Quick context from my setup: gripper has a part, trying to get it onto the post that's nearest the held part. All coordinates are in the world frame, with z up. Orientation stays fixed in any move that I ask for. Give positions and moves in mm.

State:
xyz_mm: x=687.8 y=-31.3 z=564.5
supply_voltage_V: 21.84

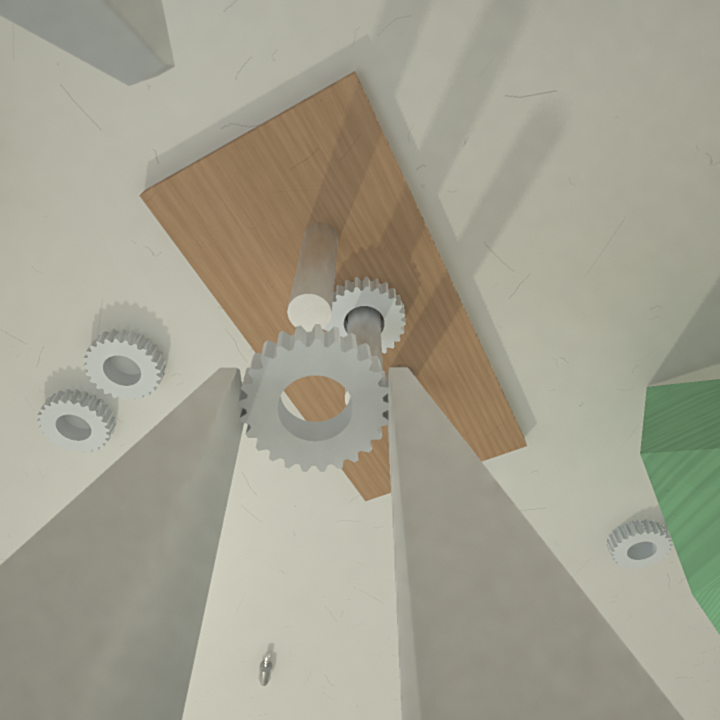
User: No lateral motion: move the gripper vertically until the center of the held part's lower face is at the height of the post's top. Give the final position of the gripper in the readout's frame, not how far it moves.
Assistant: x=687.8 y=-31.3 z=525.8
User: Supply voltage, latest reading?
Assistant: 21.84 V
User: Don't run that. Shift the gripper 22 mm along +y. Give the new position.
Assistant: x=687.8 y=-9.3 z=564.5
